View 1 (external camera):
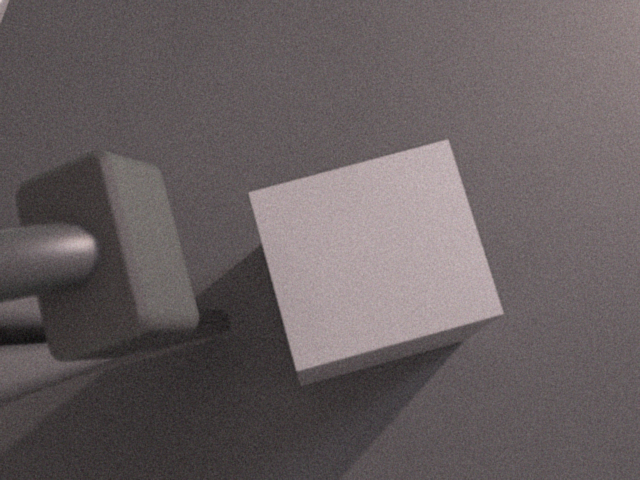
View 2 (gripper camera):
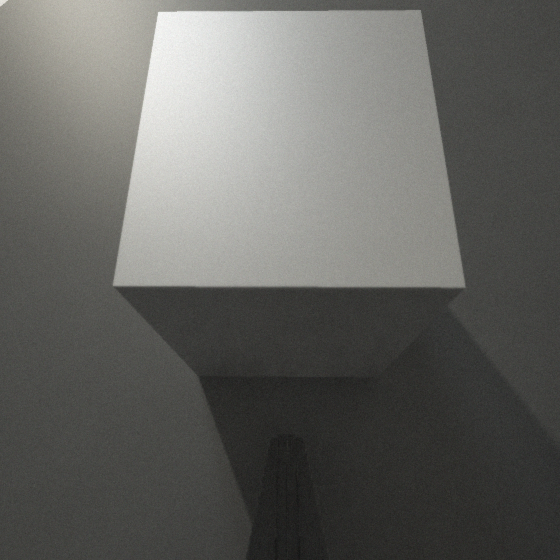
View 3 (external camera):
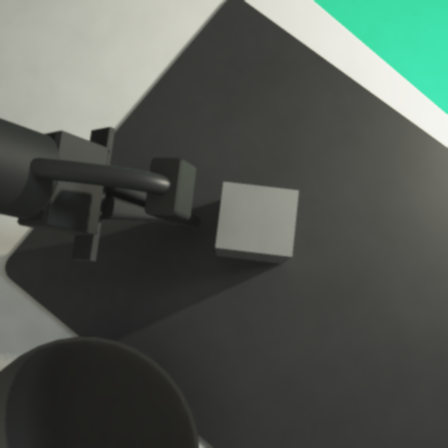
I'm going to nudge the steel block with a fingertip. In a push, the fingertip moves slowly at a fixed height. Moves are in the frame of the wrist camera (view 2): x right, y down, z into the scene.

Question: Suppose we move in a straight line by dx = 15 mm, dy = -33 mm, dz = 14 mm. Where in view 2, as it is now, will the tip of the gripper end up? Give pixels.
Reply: [335, 332]

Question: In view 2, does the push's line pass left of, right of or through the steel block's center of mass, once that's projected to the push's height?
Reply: Right of it

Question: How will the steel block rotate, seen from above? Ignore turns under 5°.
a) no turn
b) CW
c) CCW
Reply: c
